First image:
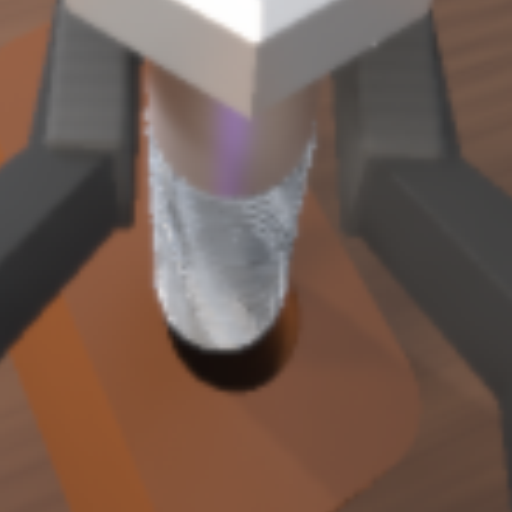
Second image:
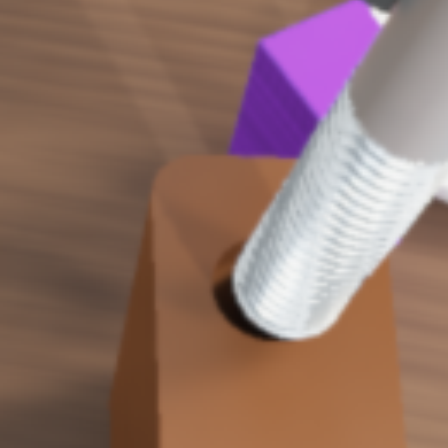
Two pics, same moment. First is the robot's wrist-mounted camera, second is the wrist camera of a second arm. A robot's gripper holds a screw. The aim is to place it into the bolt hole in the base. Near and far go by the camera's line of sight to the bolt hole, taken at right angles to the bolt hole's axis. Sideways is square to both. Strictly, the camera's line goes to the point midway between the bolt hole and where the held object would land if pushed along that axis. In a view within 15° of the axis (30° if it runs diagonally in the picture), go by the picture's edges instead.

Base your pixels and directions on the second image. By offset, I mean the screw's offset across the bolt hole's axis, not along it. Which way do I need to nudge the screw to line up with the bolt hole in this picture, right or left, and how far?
Left, 2.6 mm
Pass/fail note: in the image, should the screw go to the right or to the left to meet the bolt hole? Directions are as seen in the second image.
To the left
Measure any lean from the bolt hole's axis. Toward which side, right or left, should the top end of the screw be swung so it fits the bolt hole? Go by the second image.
left
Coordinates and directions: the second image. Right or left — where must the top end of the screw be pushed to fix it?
It must be pushed to the left.
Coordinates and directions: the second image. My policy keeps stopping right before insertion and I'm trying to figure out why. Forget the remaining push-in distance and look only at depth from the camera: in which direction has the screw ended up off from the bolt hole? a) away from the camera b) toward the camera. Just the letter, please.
b
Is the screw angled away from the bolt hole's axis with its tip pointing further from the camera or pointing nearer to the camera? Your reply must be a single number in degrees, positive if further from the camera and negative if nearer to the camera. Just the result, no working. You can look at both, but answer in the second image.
1
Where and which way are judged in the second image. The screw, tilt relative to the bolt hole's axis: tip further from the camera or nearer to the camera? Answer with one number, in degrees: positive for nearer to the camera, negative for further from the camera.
-1
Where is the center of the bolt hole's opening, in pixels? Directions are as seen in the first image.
(232, 311)
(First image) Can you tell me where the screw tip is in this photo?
(220, 277)
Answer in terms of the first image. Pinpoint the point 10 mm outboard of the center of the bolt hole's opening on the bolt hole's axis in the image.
(242, 292)
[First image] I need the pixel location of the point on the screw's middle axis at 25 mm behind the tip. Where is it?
(224, 221)
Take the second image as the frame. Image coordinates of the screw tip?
(286, 287)
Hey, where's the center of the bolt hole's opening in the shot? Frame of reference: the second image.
(270, 288)
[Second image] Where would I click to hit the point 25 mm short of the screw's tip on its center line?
(330, 224)
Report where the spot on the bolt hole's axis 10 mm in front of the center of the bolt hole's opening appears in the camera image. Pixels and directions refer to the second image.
(280, 261)
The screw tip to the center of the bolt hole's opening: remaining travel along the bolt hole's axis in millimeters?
7.5 mm
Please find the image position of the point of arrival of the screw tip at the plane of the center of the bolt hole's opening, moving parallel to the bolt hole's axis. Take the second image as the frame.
(279, 307)
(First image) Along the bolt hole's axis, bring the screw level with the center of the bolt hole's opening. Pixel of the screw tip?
(213, 291)
